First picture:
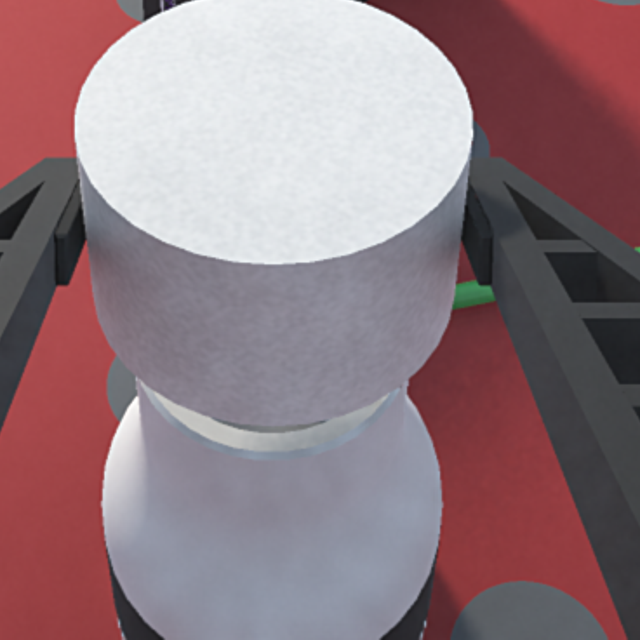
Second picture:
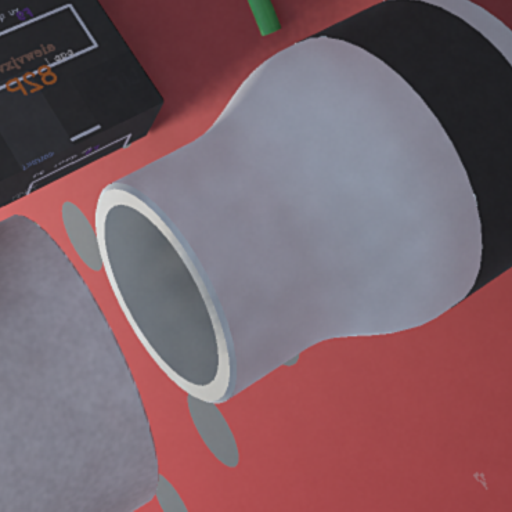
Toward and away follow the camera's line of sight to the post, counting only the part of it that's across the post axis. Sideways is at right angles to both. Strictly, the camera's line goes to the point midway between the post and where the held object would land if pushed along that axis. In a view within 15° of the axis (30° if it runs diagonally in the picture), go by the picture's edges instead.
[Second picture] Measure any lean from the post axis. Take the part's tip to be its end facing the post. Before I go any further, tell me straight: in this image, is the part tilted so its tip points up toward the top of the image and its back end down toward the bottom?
No
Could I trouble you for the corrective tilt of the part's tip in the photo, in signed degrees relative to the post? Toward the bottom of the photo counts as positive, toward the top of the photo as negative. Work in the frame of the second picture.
-2°
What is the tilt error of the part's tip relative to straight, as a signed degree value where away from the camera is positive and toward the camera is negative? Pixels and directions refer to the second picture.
-3°
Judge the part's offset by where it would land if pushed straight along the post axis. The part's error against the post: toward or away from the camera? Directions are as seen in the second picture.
Toward
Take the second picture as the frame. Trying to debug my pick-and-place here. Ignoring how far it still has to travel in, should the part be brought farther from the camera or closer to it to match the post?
Farther
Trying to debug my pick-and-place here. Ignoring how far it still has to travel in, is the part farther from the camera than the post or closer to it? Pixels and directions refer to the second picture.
Closer
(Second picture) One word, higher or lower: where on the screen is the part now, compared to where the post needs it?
lower
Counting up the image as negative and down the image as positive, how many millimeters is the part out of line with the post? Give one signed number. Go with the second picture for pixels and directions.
+1.2 mm
